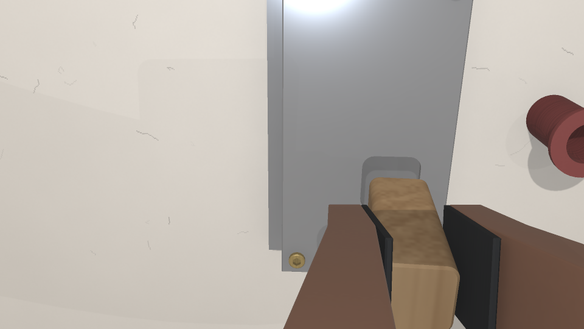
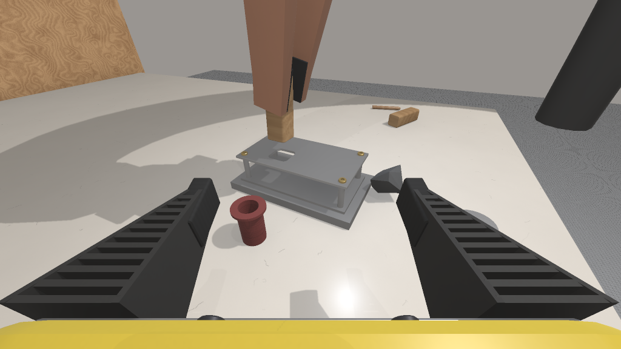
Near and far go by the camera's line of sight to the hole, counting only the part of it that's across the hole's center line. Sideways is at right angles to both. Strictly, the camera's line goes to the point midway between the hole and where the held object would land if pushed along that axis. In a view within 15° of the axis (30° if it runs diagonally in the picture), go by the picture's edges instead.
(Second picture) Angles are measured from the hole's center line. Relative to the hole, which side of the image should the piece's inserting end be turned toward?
Right
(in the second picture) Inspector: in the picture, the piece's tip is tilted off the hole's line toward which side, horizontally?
Left
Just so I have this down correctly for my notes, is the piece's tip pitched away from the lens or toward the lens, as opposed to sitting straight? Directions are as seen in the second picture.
Toward
